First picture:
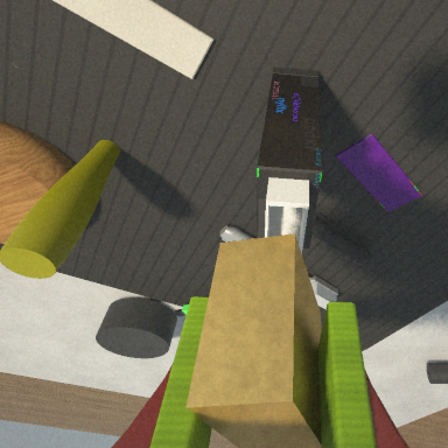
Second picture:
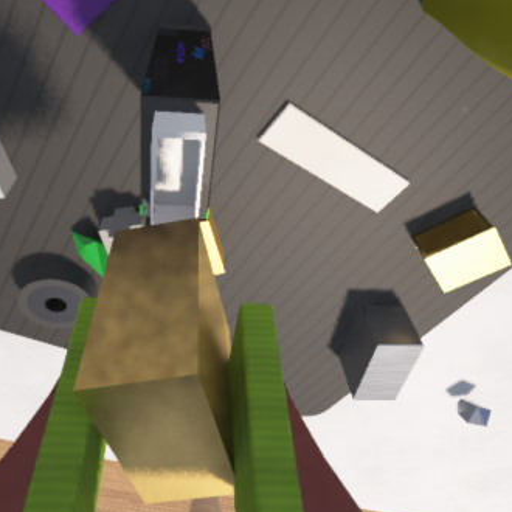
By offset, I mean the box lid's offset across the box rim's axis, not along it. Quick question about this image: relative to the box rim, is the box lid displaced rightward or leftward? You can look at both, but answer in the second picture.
It's displaced rightward.

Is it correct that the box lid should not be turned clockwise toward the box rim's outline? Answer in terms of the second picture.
No

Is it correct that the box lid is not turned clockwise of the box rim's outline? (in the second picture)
Yes

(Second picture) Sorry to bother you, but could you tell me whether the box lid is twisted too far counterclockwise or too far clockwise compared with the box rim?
Counterclockwise

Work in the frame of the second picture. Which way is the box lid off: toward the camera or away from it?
Away from the camera, 9.5 mm.

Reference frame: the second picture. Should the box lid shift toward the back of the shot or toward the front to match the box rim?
Toward the front

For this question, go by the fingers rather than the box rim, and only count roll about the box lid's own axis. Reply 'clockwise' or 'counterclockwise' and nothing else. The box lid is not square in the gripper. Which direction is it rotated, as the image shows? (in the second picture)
counterclockwise
